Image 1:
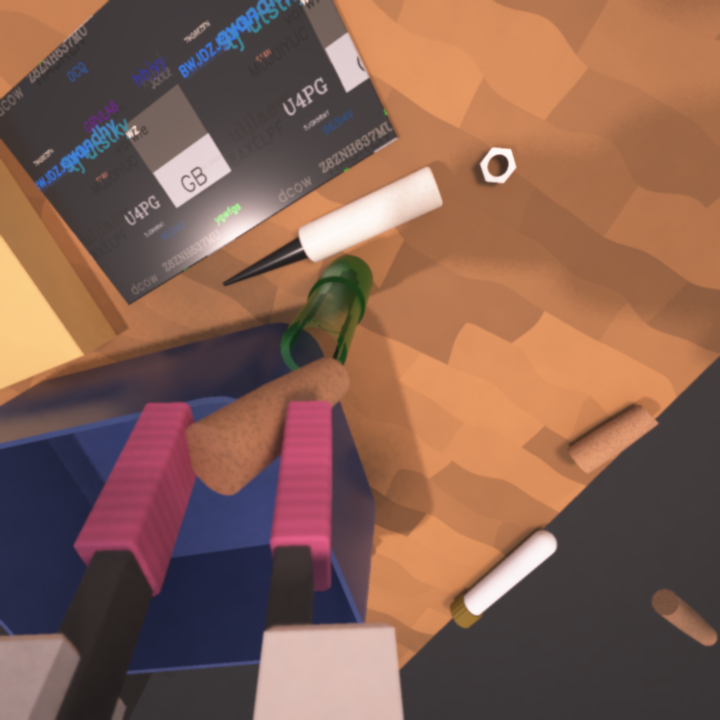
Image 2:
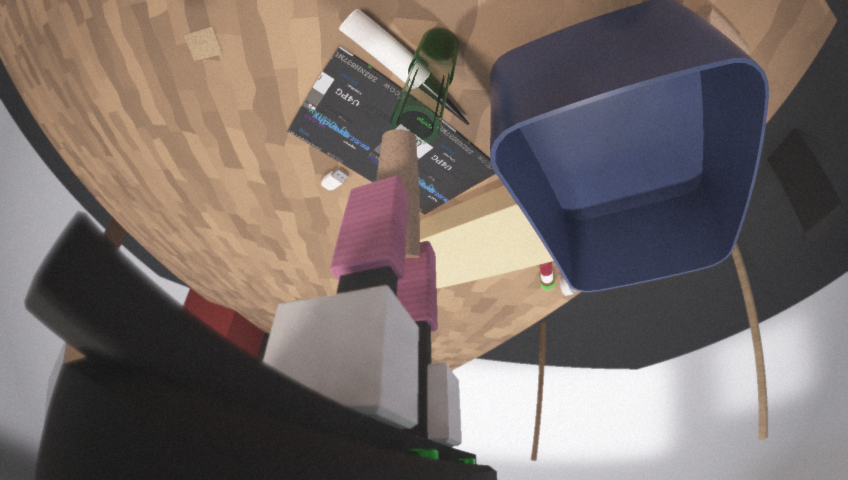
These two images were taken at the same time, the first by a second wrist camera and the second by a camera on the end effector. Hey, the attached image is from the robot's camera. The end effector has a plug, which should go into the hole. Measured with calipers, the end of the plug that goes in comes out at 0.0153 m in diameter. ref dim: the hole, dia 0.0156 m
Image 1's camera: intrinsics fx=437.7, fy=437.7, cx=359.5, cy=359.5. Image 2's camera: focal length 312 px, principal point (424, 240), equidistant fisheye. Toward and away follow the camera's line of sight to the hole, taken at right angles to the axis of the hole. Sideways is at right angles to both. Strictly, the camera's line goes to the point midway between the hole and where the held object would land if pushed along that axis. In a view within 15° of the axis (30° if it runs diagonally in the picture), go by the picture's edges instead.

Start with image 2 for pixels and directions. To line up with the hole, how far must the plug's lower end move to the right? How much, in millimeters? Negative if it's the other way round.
+4.5
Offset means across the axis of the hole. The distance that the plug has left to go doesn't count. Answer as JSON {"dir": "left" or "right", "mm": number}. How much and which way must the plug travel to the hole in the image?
{"dir": "right", "mm": 4.5}
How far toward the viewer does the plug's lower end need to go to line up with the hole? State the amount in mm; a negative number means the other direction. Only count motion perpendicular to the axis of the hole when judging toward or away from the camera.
-6.9
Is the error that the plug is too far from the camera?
No
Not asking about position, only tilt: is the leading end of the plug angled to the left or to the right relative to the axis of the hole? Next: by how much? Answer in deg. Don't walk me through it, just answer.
Left, 13°
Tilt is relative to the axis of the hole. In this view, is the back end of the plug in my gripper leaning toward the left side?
No
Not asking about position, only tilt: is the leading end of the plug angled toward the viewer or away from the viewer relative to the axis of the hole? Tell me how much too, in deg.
Toward, 20°
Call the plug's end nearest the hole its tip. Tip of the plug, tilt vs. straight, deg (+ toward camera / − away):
20°
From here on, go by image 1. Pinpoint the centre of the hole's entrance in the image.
(313, 350)
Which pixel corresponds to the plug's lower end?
(330, 378)
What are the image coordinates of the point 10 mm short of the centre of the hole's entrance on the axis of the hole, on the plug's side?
(306, 363)
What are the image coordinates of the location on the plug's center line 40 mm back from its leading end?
(222, 452)
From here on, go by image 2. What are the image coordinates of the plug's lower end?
(399, 137)
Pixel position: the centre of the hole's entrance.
(415, 125)
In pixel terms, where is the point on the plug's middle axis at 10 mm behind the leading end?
(398, 162)
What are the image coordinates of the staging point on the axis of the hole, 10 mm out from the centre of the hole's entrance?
(410, 141)
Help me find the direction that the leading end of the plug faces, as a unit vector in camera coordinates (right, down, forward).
[0.01, -0.99, 0.15]
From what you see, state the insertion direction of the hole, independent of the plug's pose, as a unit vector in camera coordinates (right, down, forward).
[0.15, -0.84, 0.52]
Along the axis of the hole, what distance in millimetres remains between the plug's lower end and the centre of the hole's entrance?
17.4 mm
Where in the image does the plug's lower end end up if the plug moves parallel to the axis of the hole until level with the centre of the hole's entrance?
(408, 110)
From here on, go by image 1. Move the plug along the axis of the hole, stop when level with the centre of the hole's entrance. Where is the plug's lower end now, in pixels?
(339, 352)
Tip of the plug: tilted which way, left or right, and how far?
22° to the right
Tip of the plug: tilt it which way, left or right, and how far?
22° to the left
